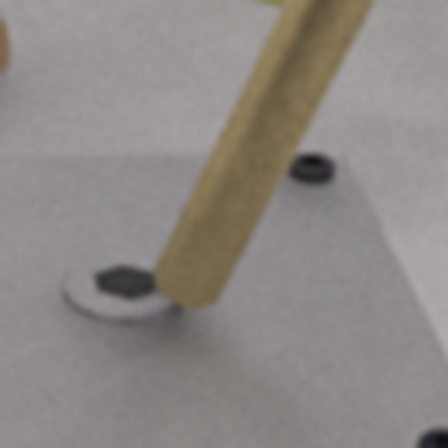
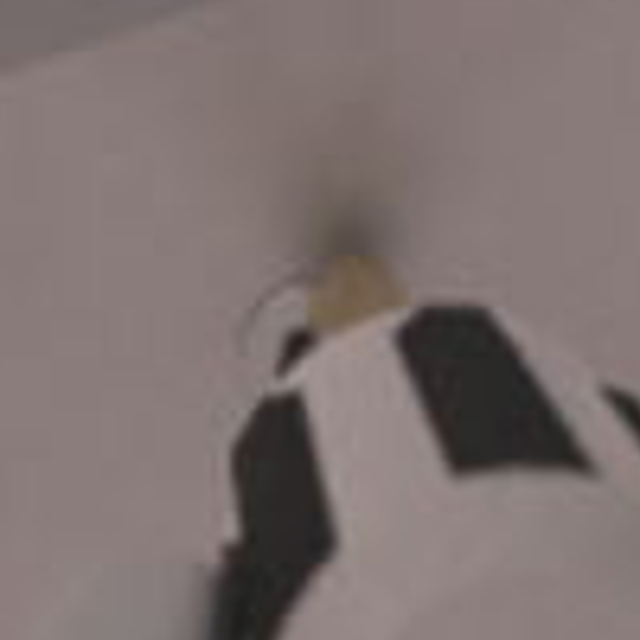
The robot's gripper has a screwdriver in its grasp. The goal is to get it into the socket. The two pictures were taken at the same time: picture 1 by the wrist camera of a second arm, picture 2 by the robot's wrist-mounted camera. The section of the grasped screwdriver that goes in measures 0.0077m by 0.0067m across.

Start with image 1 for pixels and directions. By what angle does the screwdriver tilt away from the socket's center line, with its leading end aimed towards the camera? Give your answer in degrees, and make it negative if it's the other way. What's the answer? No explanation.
-3

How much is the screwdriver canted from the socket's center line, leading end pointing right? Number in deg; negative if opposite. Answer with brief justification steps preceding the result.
Leading end at (182, 291)
30 mm back along its center line: (306, 47)
If it were straight, that would be at (206, 17)
The difference has a component of 102.4 px right
At about 10.29 px/mm, that's 102.4 / 10.29 = 10.0 mm
Its tail end leans asin(10.0 / 30) = 19° that way, so its leading end points left
So: -19

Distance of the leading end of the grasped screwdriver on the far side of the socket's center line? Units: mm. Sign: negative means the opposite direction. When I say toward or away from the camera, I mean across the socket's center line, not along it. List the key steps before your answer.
Image 1: leading end at (182, 291), socket at (127, 282)
Image 2: leading end at (352, 296), socket at (321, 360)
Let g be the gap along the axis, d the offset away from image 1's camera, and s the offset to the right in image 1
s ≈ 6.0 mm
In image 1 it looks -0.5 mm out along the axis: 0.87 g + 0.49 d - 0.01 s = -0.5
In image 2 it looks 3.0 mm across the axis (right is positive): -1.0 d - 0.04 s = 3.0
Solving: g = 1.3 mm, d = -3.2 mm
So: -3.2
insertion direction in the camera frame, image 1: [-0.07, 0.79, 0.61]
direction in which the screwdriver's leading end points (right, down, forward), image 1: [-0.39, 0.70, 0.60]
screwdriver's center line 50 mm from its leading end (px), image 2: (397, 412)
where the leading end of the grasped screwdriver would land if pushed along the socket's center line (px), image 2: (351, 288)
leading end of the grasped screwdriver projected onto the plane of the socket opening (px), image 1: (181, 301)
